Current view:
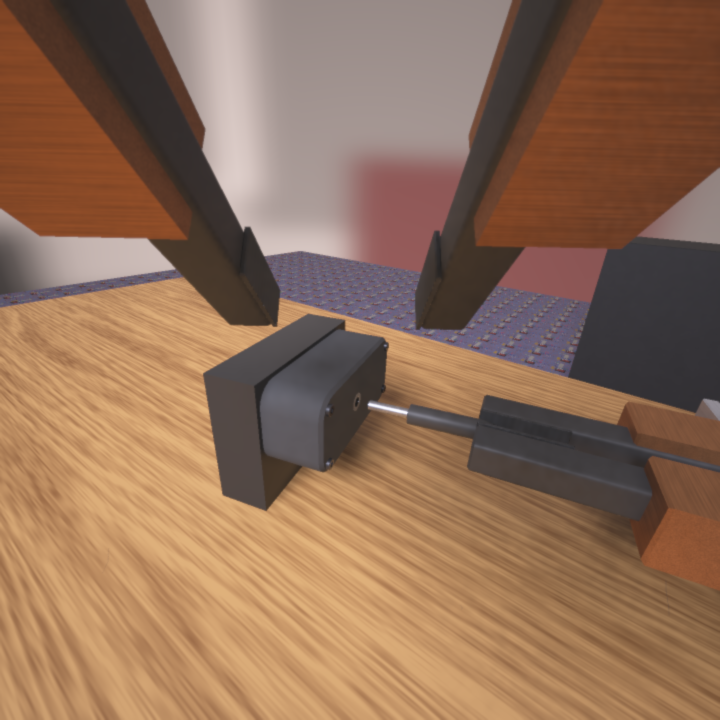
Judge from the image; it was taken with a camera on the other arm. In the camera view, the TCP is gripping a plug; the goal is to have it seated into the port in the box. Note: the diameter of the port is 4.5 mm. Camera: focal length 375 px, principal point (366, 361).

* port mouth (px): (356, 401)
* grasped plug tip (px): (368, 404)
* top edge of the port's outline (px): (358, 396)
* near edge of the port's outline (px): (355, 401)
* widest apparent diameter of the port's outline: 10 px
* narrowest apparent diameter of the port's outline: 3 px
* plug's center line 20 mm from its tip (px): (414, 414)
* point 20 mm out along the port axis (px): (401, 412)
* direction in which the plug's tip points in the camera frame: [-0.94, -0.18, 0.29]
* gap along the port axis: 5.3 mm
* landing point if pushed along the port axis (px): (356, 401)
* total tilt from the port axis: 1°
